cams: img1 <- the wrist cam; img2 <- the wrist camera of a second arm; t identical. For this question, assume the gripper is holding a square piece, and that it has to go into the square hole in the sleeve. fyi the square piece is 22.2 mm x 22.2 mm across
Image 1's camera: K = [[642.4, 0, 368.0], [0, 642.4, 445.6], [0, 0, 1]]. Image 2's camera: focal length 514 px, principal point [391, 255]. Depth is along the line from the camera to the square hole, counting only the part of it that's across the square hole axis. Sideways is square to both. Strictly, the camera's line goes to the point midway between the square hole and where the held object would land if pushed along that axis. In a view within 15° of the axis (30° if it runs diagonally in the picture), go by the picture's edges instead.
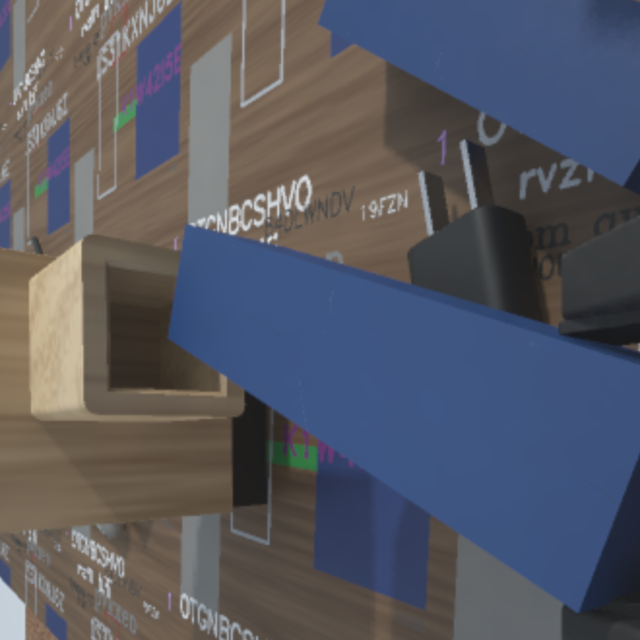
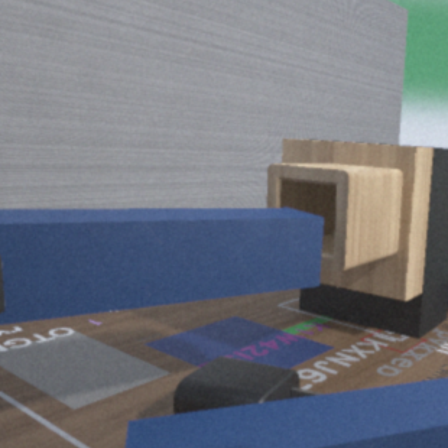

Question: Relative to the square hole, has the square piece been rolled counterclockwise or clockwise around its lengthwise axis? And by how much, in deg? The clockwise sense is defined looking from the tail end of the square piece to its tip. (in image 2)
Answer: clockwise, 1 degree
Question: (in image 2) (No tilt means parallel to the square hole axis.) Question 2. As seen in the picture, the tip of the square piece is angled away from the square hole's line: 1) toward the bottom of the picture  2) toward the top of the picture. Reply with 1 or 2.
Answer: 1
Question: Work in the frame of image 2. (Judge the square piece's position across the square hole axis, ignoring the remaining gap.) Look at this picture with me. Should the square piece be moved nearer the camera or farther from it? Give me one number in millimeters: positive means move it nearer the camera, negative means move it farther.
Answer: -5 mm
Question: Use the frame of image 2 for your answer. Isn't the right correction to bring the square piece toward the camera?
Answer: No
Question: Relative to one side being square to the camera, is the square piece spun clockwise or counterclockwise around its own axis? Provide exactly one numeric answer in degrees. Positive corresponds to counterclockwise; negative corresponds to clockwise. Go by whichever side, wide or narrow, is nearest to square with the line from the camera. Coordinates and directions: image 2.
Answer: -13
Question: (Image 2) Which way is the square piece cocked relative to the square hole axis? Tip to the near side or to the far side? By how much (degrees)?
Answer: near side, 21 degrees
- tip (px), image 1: [228, 291]
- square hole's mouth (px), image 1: [170, 332]
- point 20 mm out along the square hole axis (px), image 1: [214, 317]
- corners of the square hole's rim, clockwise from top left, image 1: [110, 265], [221, 283], [222, 391], [112, 387]
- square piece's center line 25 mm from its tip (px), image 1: [289, 318]
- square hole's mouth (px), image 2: [305, 216]
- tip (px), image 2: [303, 245]
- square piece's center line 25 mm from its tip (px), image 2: [231, 249]
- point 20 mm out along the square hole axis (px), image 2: [267, 222]
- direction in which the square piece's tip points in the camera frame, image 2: [0.75, -0.06, 0.65]
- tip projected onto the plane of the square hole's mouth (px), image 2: [322, 241]
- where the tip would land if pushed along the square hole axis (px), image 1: [203, 300]
